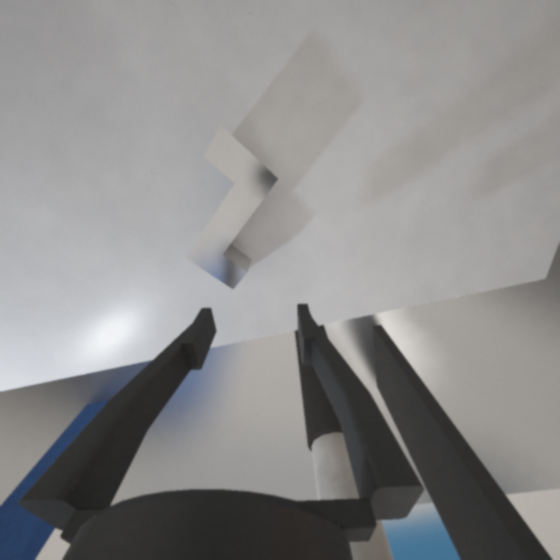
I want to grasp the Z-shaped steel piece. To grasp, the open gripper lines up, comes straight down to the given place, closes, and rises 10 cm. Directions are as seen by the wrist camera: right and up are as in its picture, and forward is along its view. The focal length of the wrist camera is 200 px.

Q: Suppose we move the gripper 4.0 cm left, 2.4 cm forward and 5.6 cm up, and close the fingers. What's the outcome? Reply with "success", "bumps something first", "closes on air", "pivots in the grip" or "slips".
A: success

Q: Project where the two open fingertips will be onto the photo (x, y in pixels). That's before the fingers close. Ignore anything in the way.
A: [178, 253] and [250, 250]
